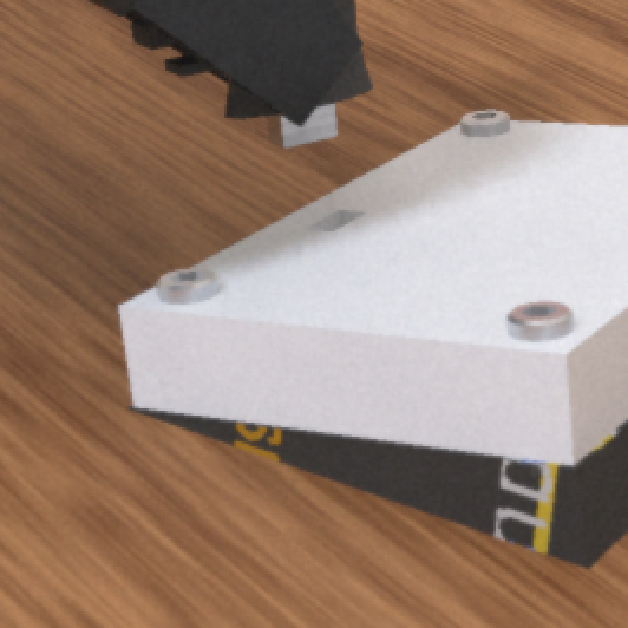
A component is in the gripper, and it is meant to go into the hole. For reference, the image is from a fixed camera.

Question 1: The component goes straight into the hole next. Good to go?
Not yet. Roll the component 29.3° counterclockwise, as seen from its rear end. Move the component 2.8 mm right and 19.0 mm towards the camera. Then slide it straight in.
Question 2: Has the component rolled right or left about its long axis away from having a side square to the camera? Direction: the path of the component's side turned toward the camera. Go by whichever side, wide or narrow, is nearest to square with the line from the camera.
Right
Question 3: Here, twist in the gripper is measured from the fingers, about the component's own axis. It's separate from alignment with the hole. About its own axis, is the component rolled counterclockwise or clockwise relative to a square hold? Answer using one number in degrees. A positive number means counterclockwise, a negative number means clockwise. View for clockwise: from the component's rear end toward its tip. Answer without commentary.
4.5
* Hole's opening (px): [336, 220]
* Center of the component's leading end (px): [303, 139]
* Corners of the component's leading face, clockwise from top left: [269, 142], [322, 130], [337, 136], [284, 148]
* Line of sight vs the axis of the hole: 73.8°
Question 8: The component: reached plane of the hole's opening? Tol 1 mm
No
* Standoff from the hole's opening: 5.5 mm
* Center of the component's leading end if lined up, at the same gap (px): [331, 176]
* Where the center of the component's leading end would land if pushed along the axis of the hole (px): [308, 181]
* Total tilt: 1.9°
